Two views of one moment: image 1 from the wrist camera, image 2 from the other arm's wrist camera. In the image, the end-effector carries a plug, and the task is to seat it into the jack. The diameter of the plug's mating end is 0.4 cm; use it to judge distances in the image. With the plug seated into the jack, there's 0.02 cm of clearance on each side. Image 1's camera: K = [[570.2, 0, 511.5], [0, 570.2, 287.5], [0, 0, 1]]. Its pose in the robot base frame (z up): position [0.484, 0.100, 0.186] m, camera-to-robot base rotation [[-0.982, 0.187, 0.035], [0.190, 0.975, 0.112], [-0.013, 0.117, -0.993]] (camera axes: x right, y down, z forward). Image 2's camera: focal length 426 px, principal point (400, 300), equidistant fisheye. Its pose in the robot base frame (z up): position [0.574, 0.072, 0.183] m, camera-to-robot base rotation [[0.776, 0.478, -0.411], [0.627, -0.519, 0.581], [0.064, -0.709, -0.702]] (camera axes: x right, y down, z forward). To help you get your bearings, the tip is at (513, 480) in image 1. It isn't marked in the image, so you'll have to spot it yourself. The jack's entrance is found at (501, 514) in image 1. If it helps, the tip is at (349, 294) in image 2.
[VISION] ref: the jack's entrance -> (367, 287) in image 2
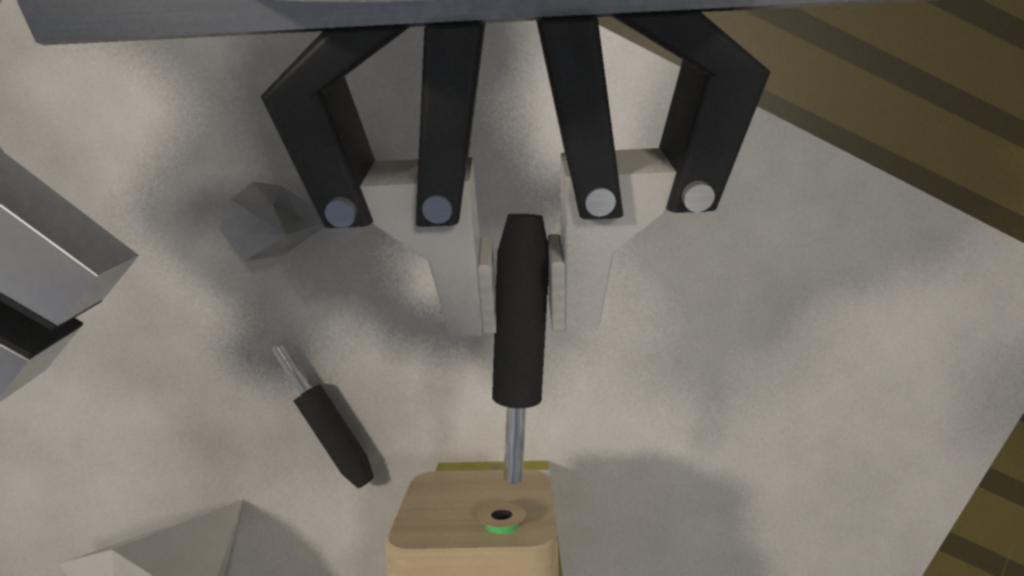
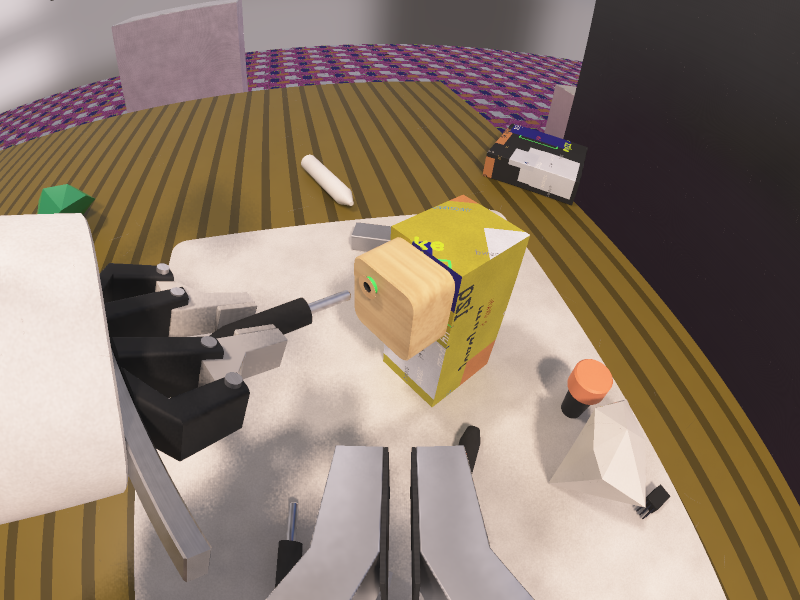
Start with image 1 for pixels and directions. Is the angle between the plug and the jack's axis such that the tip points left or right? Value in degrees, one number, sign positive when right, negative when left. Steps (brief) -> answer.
Tip at (513, 480)
50 mm back along its center line: (524, 236)
If it were straight, that would be at (505, 234)
The difference has a component of 17.6 px right
At about 5.29 px/mm, that's 17.6 / 5.29 = 3.3 mm
Its back end leans asin(3.3 / 50) = 4° that way, so its tip points left
=> -4
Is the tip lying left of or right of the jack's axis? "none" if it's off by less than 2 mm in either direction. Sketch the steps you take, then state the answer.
Tip at (513, 480), jack at (501, 514)
Gap along the axis ≈ 6.5 mm
Pushed straight in, it lands at (514, 510)
Its miss has a component of 12.5 px right
Scale that way ≈ 4.91 px/mm
Offset = 12.5 / 4.91 = 2.5 mm
=> right
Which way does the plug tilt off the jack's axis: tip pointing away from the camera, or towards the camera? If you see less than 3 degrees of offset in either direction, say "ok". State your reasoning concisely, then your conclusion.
If it were straight, the plug would be seen about 65° from end-on
It's seen about 59° from end-on
Its back end leans 65 - 59 = 6° towards the camera, so its tip points away from the camera
=> away
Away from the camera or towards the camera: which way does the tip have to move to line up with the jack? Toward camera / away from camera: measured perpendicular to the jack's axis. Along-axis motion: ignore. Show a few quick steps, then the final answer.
Image 1: tip at (513, 480), jack at (501, 514)
Image 2: tip at (349, 294), jack at (367, 287)
Let g be the gap along the axis, d the offset away from image 1's camera, and s the offset to the right in image 1
s ≈ 2.5 mm
In image 1 it looks 6.4 mm out along the axis: 0.88 g + 0.47 d - 0.01 s = 6.4
In image 2 it looks -0.8 mm across the axis (down is positive): 0.66 d - 0.75 s = -0.8
Solving: g = 6.4 mm, d = 1.6 mm
=> towards
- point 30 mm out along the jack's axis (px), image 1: (497, 369)
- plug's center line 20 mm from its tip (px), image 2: (300, 312)
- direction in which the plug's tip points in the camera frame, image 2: [0.78, -0.32, 0.54]
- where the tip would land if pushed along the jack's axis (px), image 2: (362, 287)
